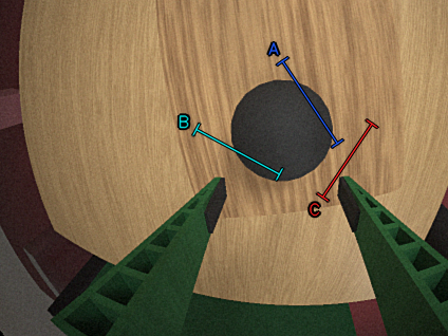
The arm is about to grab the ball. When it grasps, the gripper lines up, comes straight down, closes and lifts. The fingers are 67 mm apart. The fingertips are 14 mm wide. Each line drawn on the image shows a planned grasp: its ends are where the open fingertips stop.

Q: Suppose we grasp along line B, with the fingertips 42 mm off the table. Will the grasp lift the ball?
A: No
